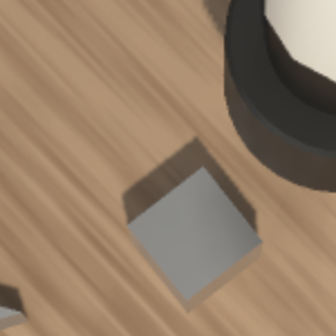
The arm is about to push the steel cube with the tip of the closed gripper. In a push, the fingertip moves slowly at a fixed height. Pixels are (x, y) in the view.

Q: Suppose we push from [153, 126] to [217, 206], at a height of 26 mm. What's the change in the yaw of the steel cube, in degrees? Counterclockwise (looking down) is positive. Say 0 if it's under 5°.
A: -30

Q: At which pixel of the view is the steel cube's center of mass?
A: [195, 241]
